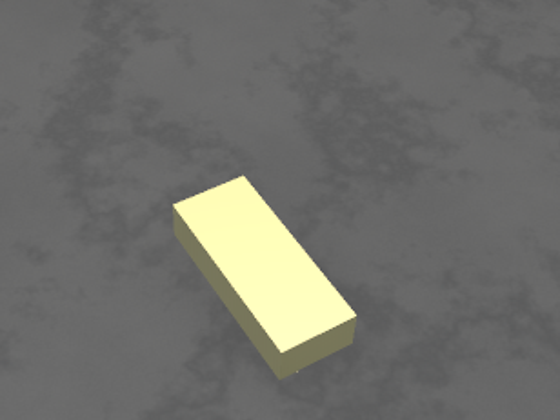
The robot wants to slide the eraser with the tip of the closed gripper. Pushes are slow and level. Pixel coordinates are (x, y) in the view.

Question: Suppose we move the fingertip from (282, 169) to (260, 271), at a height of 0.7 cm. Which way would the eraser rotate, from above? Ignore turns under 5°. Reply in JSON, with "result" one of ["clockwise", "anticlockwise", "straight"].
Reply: {"result": "anticlockwise"}
